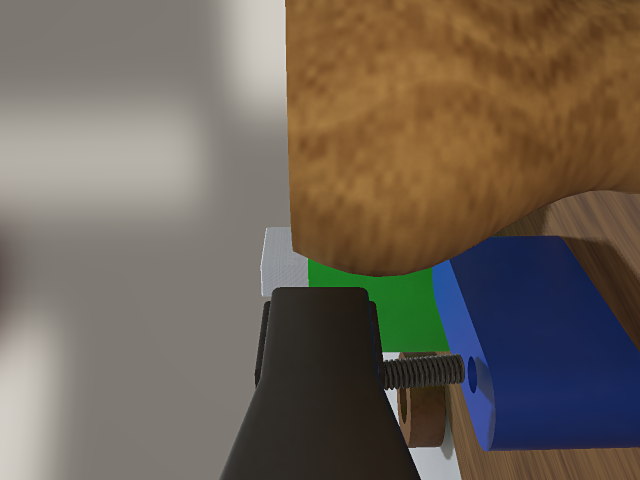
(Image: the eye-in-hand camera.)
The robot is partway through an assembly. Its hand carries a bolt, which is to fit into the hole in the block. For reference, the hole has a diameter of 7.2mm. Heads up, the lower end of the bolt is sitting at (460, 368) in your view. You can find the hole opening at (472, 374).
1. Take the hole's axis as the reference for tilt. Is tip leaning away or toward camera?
away
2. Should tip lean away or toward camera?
toward
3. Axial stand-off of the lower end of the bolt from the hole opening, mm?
2.7 mm
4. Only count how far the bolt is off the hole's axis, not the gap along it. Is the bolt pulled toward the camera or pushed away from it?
pulled
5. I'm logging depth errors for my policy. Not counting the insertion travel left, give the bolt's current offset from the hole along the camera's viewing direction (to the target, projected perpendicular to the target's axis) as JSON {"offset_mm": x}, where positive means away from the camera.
{"offset_mm": -1.9}
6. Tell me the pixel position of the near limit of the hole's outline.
(476, 374)
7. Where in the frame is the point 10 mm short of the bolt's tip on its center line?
(410, 372)
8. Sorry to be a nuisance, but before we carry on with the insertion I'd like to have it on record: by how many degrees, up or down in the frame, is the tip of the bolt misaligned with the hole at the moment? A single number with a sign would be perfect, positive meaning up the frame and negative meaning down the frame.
+4°
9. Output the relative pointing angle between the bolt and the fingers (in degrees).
82°
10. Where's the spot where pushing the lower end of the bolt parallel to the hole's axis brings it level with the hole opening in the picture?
(474, 368)
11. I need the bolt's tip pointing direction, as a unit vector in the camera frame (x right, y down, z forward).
[0.99, -0.06, 0.13]
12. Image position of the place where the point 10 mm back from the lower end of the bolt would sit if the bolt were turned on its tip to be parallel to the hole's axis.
(408, 369)
